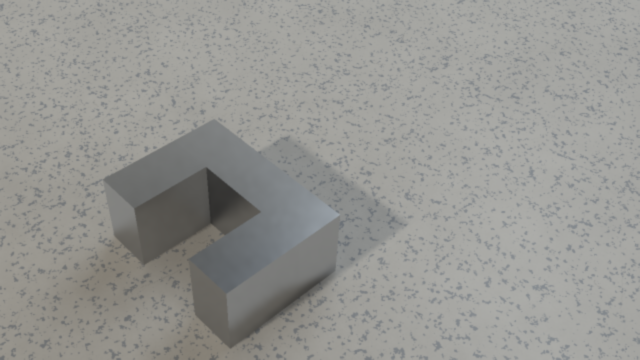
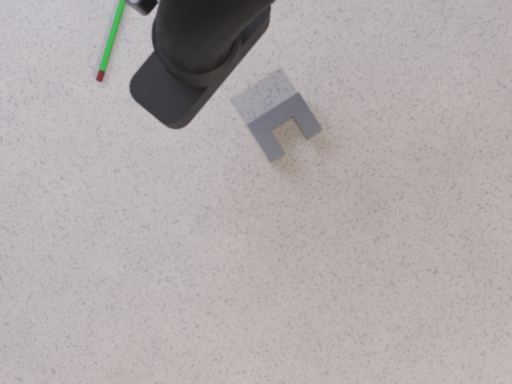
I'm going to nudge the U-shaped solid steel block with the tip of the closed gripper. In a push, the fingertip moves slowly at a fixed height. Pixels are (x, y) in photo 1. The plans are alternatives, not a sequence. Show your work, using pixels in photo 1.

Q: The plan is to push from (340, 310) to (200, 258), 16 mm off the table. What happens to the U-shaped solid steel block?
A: Center of mass: (229, 221)
Looking along the push, its line passes 21 mm left of the center of mass.
Pushing on the left turns it clockwise.
Answer: It slides, and turns clockwise by about 35° (seen from above).

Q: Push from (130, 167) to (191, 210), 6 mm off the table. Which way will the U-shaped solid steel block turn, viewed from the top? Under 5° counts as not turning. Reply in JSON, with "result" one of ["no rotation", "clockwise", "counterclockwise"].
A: Center of mass: (229, 221)
The line of the push goes through the center of mass.
That leaves almost no lever to turn it.
Answer: {"result": "no rotation"}

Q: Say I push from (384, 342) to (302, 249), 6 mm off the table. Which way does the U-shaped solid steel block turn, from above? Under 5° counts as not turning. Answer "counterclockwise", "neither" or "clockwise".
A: Center of mass: (229, 221)
Looking along the push, its line passes 20 mm right of the center of mass.
Pushing on the right turns it counterclockwise.
Answer: counterclockwise
